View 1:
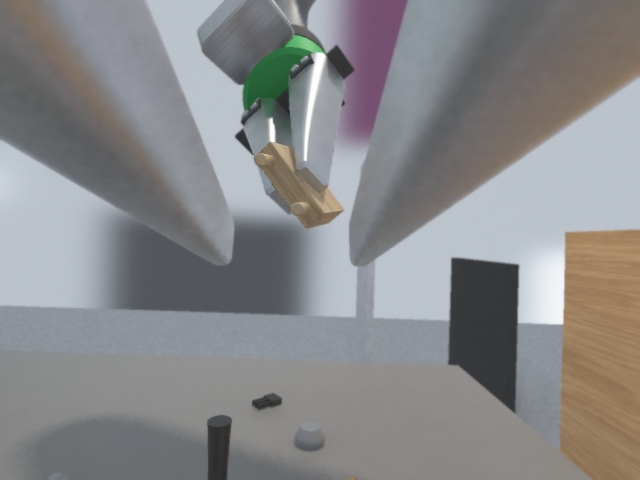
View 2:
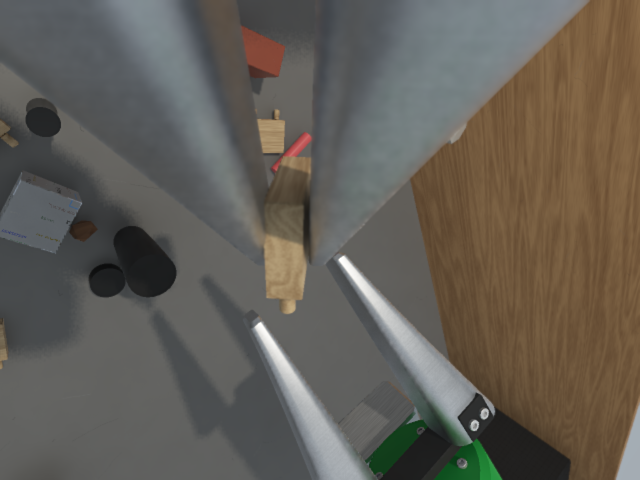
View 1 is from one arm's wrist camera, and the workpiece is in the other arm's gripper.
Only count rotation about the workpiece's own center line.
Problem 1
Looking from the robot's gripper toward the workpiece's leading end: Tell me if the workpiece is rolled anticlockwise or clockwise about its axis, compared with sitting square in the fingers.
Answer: clockwise
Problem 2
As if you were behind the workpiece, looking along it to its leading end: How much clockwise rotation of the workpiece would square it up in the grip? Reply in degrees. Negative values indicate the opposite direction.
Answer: -4
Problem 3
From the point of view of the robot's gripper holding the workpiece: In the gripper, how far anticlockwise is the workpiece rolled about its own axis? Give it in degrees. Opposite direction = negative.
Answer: -4
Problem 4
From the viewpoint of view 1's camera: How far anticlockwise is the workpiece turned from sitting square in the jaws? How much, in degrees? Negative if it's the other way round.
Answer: +4
